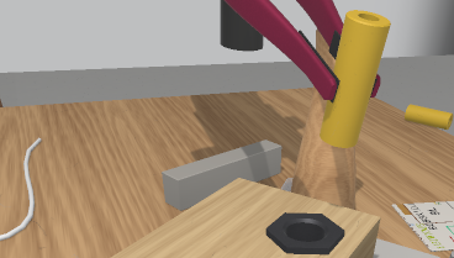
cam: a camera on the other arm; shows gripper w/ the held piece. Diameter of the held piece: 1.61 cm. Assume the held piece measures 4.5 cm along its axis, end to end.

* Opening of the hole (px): [305, 229]
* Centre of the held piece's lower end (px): [338, 138]
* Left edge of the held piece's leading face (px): [319, 134]
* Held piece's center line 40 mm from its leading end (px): [364, 34]
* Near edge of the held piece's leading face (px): [337, 147]
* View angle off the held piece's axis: 65 degrees
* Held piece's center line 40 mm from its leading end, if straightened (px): [351, 29]
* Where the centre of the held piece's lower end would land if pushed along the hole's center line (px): [330, 205]

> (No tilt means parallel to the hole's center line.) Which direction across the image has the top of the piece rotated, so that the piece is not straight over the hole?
Right

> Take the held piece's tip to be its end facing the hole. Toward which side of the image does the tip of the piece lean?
Left

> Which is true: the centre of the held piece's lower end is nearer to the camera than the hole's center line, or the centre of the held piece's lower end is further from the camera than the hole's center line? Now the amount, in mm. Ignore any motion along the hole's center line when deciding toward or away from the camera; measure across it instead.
Further, 24 mm

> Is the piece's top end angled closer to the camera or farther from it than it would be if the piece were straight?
It's angled closer to the camera.

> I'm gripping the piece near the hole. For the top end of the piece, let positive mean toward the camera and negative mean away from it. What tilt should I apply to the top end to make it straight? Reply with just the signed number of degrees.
-7
